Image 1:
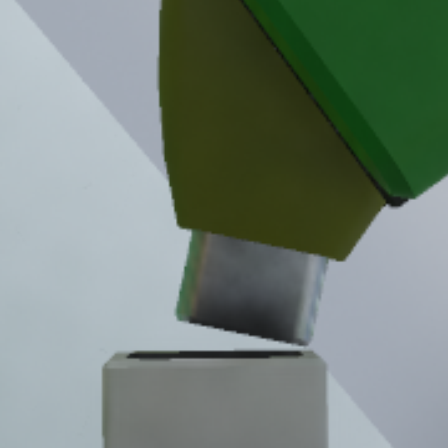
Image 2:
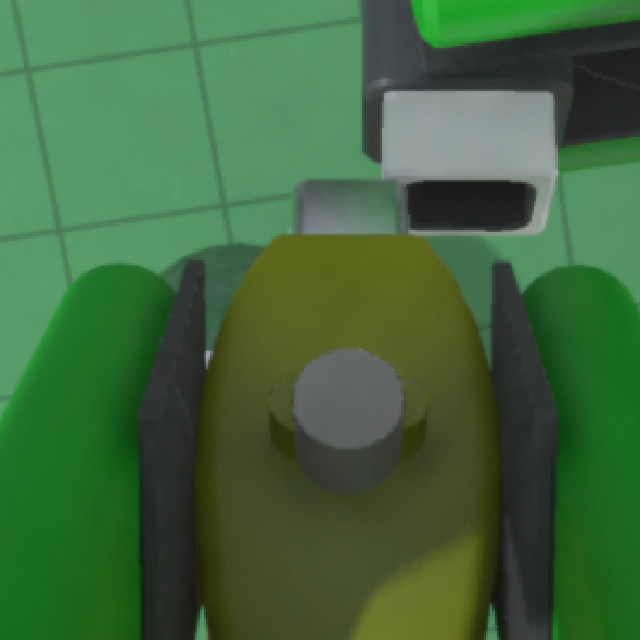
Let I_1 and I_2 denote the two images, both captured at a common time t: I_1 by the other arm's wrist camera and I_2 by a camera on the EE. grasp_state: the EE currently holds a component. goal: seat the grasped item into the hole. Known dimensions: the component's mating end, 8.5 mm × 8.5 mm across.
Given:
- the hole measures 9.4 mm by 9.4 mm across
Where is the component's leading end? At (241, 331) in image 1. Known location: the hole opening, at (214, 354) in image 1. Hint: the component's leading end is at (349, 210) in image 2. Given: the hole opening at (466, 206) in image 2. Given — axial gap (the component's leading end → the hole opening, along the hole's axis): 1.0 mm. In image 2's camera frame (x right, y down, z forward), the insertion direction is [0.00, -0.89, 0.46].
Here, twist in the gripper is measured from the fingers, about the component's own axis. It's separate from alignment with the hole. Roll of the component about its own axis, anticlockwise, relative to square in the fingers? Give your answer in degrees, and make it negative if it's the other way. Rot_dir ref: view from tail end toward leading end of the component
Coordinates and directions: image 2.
0
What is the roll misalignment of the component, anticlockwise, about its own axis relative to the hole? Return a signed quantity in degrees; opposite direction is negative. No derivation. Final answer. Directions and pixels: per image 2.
0
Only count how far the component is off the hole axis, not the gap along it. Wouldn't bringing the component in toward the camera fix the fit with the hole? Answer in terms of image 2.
No
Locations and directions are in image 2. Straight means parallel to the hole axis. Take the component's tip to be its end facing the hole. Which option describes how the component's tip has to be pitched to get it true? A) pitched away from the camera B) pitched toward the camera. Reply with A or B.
B
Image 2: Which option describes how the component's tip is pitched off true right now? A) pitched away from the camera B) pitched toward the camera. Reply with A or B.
A
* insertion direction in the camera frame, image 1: [0.01, 1.00, -0.02]
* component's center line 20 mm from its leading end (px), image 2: (348, 454)
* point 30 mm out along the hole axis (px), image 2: (475, 614)
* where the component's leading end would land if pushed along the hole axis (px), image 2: (349, 197)
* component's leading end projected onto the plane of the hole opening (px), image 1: (241, 348)
